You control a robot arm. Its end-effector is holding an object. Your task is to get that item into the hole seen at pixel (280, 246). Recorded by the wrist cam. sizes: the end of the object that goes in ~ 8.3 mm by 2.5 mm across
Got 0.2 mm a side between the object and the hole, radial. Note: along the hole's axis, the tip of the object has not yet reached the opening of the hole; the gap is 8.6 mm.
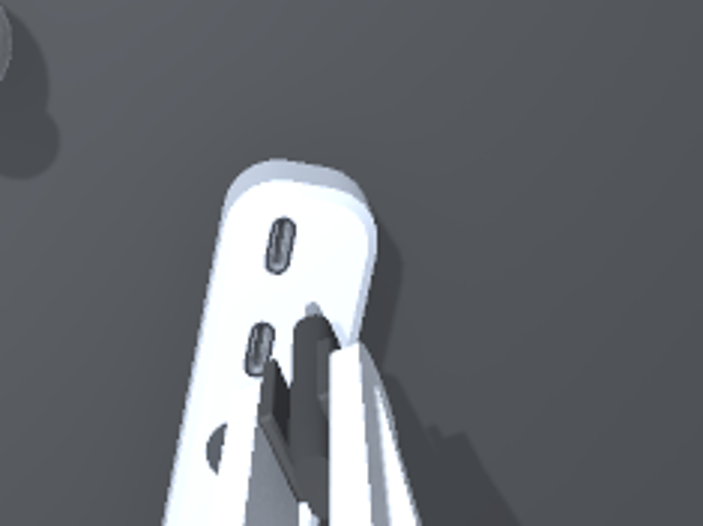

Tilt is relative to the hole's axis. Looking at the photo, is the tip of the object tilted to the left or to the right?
To the right.

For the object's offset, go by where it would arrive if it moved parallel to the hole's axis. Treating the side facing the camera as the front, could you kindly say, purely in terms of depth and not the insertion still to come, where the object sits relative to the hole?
Behind it

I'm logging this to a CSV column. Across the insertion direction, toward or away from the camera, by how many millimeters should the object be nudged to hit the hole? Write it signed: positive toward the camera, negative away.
11.0

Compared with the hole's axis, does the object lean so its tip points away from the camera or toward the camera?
Toward

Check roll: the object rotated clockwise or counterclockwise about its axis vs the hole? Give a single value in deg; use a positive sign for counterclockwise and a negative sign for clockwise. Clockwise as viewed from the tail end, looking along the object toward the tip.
34

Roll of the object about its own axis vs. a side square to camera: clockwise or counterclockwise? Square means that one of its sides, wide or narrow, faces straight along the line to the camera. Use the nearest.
Counterclockwise

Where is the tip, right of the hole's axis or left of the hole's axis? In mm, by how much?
4.4 mm right

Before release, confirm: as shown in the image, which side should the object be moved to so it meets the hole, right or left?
Left
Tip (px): (319, 323)
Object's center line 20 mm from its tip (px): (320, 388)
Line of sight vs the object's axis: 27°
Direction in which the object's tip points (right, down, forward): [0.00, -0.22, 0.97]
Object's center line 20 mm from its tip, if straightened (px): (330, 381)
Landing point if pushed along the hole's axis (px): (315, 302)
